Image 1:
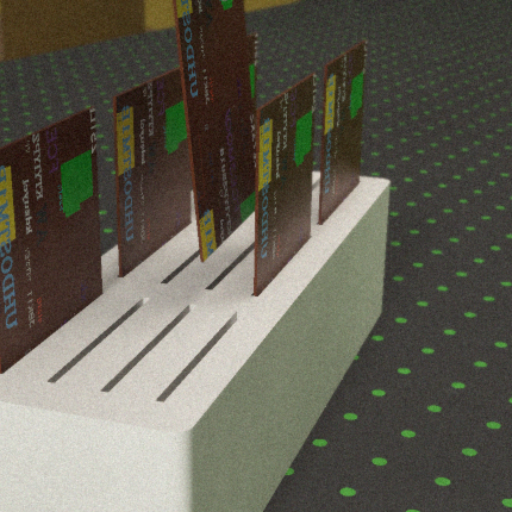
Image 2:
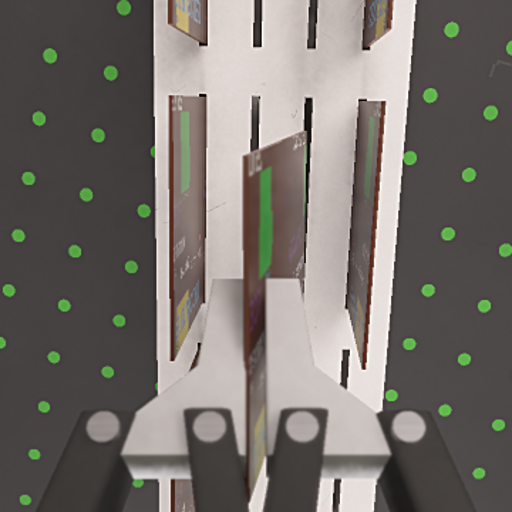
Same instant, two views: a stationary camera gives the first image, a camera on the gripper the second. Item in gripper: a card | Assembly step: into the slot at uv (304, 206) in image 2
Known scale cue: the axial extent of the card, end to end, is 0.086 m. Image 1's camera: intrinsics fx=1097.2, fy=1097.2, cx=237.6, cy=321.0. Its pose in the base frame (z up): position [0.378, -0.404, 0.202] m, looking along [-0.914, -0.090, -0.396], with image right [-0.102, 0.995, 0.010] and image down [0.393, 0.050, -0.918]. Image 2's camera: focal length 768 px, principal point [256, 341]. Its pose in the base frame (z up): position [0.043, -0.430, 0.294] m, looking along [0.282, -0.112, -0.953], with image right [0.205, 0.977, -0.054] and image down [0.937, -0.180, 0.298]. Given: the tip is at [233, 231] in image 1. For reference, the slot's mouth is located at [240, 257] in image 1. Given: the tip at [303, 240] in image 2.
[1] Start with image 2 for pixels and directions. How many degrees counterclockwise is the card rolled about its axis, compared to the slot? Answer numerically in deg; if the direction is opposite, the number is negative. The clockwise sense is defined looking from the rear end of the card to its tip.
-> 2

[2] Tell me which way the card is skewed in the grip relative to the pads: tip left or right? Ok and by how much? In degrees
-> 9 degrees right

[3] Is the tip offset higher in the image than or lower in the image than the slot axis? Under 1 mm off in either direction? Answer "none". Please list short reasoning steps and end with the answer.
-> Tip at [303, 240], slot at [304, 206]
Gap along the axis ≈ 10.6 mm
Pushed straight in, it lands at [302, 233]
Its miss has a component of 27.3 px down in the image
Scale that way ≈ 3.76 px/mm
Offset = 27.3 / 3.76 = 7.3 mm
So: Lower
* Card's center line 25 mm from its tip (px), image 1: [225, 147]
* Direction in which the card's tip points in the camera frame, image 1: [0.09, 0.92, 0.37]
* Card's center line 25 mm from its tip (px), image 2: [292, 260]
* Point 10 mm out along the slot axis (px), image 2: [304, 211]
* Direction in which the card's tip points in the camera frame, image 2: [0.16, -0.30, 0.94]
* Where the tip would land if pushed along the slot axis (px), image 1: [232, 265]

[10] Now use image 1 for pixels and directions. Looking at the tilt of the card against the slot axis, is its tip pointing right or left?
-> Right

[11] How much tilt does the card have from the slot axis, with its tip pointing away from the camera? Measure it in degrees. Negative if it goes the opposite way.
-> -2

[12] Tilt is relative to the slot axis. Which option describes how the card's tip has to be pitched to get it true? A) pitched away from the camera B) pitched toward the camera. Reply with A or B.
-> A

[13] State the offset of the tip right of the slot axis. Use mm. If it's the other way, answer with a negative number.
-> -2.4
